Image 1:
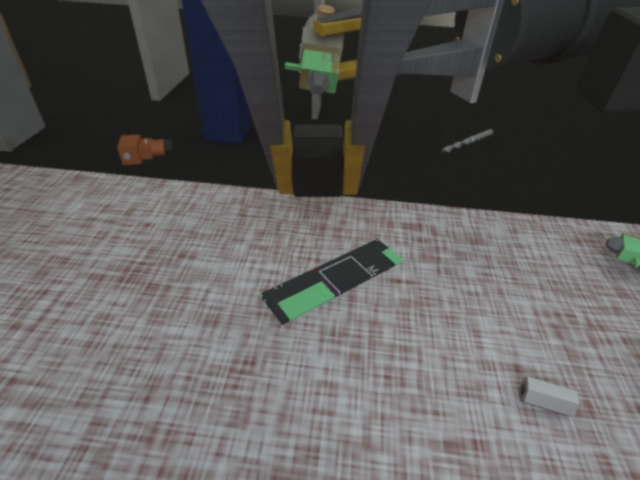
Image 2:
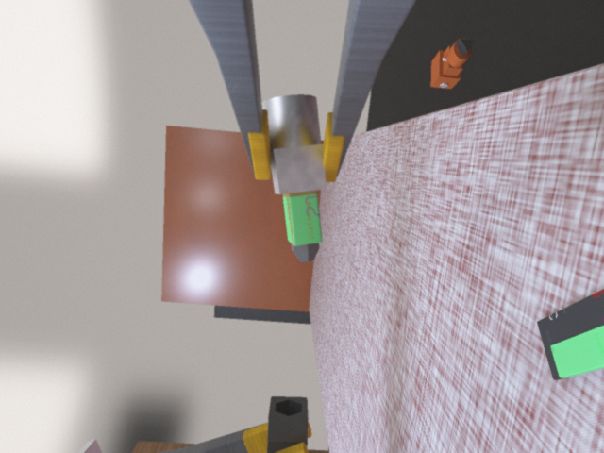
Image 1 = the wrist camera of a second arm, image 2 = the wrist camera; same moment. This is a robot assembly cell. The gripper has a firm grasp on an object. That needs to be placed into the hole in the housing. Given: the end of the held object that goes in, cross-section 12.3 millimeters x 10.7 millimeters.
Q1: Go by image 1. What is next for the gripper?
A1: Tilt the object's rear end 2° left and 9° farther from the camera, pivoting on its tip. Turn it 8° clockwise, as seen from its rear end. Shift the object 5.4 mm closer to the camera. Then guide it straight in.
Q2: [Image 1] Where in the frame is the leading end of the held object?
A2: (317, 89)
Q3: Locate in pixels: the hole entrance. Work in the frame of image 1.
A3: (318, 143)
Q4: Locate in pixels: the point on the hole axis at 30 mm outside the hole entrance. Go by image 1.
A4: (318, 108)
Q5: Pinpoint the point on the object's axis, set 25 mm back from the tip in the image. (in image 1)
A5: (319, 64)
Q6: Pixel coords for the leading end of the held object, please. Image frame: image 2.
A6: (306, 260)
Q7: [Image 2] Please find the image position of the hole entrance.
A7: (288, 407)
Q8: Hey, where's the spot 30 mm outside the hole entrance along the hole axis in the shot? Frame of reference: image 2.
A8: (291, 338)
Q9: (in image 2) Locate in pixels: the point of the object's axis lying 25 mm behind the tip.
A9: (299, 200)
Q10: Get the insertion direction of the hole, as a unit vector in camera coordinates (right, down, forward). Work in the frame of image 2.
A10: [-0.04, 1.00, 0.07]
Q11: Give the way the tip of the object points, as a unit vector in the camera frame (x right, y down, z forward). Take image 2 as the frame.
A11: [0.11, 0.99, 0.11]
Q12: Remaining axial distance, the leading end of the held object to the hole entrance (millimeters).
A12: 62.7 mm
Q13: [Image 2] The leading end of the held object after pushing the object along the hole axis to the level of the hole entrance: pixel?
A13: (301, 407)
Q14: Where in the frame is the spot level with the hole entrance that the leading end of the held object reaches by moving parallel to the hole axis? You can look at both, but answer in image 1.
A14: (317, 155)
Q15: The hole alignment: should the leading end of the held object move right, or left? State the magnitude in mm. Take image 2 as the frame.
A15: 5.4 mm left
